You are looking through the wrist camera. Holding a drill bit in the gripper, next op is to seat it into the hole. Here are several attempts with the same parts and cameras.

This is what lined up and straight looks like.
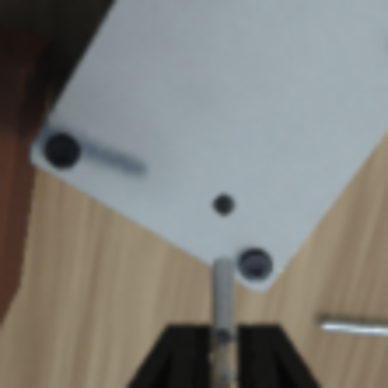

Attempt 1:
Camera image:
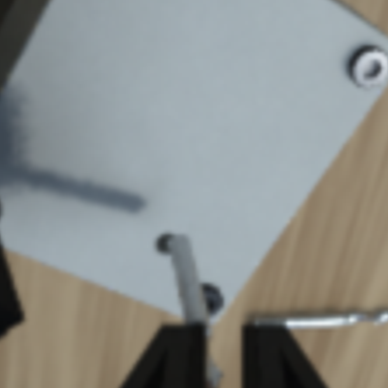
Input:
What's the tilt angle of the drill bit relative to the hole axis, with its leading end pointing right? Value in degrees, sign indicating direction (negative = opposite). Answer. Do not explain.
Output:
3.3

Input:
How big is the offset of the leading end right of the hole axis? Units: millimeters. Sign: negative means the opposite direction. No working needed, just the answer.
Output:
2.0

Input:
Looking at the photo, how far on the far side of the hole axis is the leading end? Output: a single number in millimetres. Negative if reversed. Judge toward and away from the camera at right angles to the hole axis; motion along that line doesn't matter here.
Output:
-5.7
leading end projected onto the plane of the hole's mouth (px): (169, 214)
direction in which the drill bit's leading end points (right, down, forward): [-0.16, -0.51, 0.84]

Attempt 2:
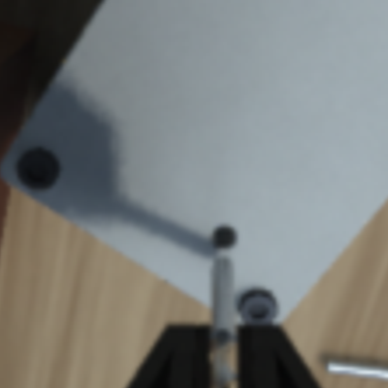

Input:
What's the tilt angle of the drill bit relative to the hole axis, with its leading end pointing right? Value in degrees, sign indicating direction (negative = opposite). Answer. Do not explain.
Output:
-0.4

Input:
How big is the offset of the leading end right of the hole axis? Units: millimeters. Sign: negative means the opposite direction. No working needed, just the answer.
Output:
-0.1

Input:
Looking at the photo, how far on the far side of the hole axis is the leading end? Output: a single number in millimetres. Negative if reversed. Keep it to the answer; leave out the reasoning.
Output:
3.3
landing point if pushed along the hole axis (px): (223, 255)
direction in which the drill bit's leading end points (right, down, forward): [0.00, -0.41, 0.91]

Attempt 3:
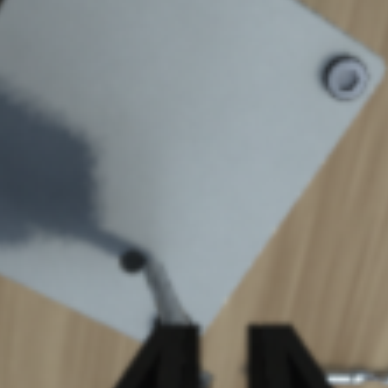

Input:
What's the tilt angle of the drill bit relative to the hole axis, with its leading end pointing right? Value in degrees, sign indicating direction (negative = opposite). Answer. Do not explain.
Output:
-8.4

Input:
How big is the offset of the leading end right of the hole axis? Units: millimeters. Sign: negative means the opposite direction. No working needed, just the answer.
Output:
3.4

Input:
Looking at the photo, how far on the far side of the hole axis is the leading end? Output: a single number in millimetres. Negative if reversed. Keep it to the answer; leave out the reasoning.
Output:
0.1
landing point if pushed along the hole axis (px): (152, 262)
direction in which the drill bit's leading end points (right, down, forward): [-0.26, -0.39, 0.88]

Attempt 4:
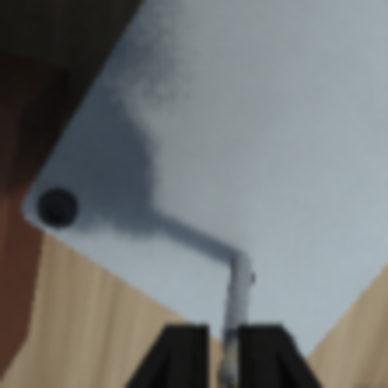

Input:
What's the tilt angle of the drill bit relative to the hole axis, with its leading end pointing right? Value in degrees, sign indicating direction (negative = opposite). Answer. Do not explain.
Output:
-2.3

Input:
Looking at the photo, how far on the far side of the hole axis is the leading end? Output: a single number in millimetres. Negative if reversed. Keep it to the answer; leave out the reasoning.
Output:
-2.8
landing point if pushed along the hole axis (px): (241, 262)
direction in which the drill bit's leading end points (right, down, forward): [0.06, -0.41, 0.91]

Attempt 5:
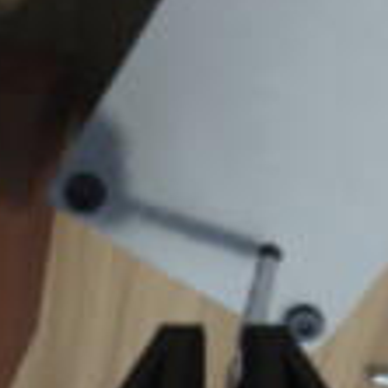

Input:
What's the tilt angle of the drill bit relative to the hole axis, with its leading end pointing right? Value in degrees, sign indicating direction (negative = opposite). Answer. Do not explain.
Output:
7.5

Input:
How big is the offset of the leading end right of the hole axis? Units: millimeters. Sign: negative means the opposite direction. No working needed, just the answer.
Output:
-0.2

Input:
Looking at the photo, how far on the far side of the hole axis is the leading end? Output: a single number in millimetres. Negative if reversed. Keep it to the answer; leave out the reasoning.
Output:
-0.1
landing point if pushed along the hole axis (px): (267, 255)
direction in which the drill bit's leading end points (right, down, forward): [0.16, -0.41, 0.90]
